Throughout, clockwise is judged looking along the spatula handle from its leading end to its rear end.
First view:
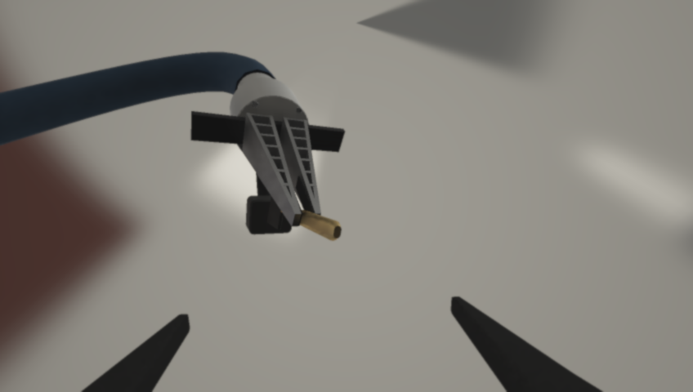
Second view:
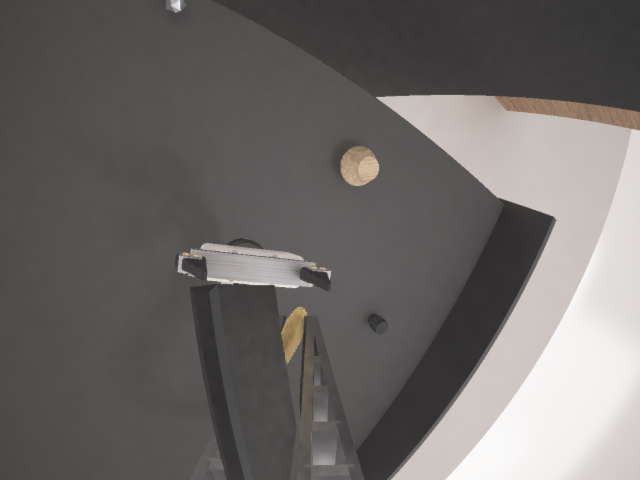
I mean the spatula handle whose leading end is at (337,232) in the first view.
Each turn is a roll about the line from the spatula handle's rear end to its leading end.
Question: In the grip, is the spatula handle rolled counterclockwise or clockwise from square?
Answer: clockwise

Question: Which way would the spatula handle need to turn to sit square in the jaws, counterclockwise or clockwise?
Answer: counterclockwise

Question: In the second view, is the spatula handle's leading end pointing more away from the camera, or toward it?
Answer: away
